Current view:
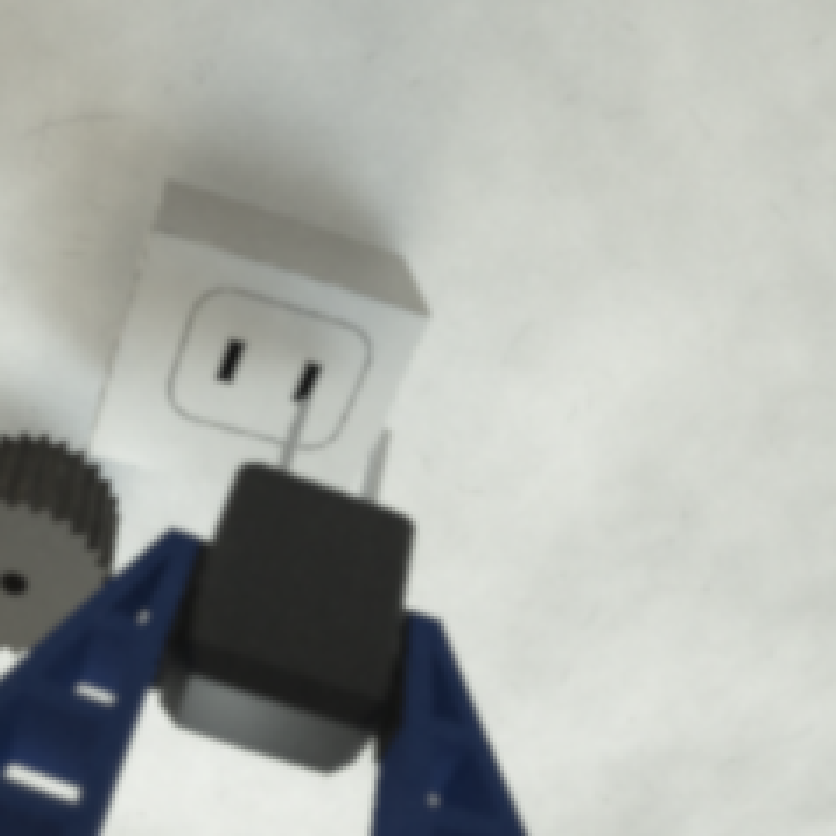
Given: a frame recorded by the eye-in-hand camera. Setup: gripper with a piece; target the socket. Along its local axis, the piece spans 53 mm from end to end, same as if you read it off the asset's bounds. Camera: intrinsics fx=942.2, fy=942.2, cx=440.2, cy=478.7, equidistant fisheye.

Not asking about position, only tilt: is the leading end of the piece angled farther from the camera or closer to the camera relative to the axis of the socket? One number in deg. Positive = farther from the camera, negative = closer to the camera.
-8
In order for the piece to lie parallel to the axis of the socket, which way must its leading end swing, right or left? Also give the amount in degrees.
left, 17°
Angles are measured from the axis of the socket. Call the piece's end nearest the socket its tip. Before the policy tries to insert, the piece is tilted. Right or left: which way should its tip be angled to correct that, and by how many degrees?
Left, 17 degrees
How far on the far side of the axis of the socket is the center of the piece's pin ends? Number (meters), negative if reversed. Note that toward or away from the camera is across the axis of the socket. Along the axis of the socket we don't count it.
0.0053
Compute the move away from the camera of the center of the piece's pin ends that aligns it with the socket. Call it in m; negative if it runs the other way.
-0.0053
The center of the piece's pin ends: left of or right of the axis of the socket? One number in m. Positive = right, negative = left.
0.0095
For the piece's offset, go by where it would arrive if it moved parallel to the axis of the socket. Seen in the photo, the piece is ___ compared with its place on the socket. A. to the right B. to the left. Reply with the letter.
A
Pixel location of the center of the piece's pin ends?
[340, 427]
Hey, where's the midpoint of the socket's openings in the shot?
[269, 372]
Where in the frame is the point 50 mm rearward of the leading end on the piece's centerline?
[269, 708]
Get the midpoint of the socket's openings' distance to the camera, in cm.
14.8 cm
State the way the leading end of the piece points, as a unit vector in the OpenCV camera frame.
[0.09, -0.67, 0.74]
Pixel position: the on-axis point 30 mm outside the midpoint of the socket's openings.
[278, 476]
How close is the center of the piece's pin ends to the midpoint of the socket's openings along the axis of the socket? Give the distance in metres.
0.0114 m
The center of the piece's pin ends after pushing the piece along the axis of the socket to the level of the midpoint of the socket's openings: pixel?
[332, 392]
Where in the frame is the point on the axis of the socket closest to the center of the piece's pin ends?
[272, 407]
